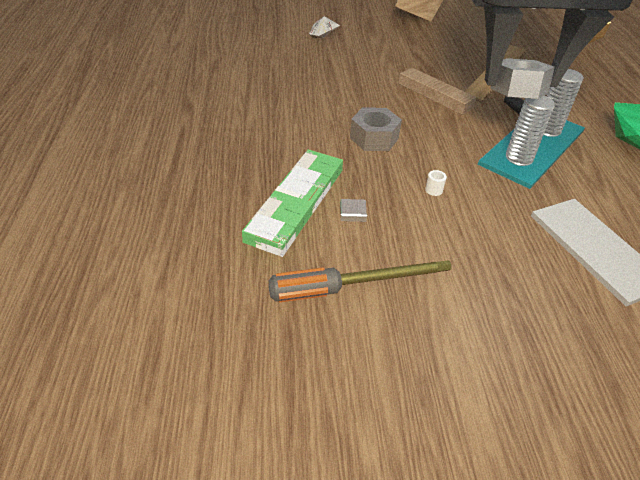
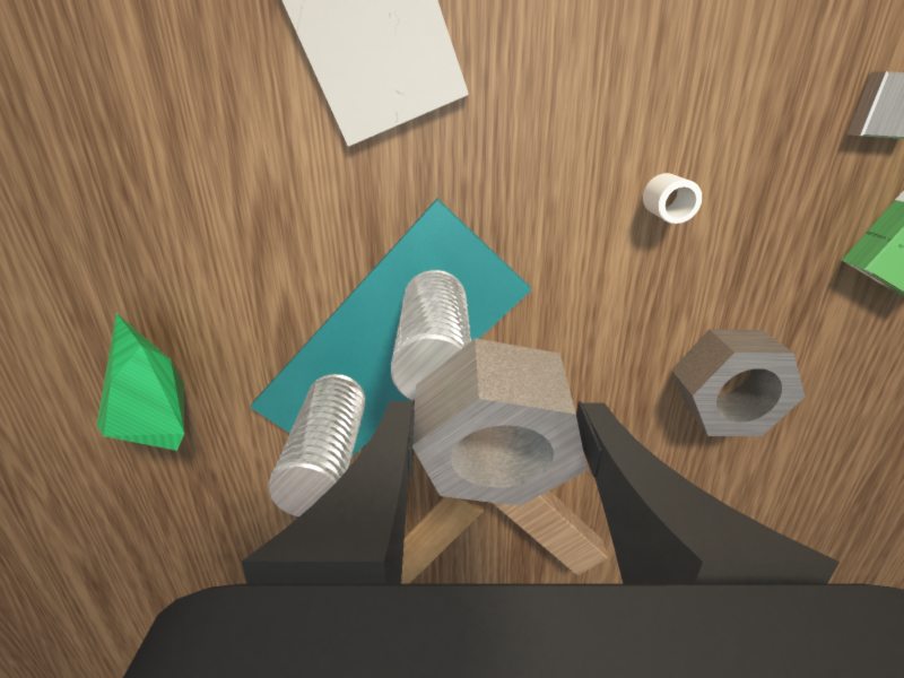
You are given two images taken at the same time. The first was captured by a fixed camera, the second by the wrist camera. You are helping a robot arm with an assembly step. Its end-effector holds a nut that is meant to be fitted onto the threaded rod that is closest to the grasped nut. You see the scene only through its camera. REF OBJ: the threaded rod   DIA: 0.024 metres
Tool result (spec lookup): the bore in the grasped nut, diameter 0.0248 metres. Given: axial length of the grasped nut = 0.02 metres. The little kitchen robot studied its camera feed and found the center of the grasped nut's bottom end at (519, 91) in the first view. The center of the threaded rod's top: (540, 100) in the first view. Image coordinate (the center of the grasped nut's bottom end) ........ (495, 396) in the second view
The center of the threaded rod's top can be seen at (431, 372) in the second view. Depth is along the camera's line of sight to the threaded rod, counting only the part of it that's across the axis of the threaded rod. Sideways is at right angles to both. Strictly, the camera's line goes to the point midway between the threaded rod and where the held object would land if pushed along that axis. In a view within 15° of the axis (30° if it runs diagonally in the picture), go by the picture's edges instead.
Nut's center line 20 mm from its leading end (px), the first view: (524, 65)
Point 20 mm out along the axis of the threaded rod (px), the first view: (548, 77)
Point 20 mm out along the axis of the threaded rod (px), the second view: (429, 414)
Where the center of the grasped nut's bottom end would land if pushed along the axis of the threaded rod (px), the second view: (493, 385)
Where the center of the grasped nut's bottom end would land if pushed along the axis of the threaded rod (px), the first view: (516, 97)

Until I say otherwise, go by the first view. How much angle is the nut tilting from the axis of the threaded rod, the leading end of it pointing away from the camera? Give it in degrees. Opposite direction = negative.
-12

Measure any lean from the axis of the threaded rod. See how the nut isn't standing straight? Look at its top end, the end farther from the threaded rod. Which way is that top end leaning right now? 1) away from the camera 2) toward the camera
1

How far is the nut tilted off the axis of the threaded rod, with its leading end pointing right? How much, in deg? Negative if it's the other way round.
+6

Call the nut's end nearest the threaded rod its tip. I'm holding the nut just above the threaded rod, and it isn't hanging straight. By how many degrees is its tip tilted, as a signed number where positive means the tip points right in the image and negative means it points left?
6°
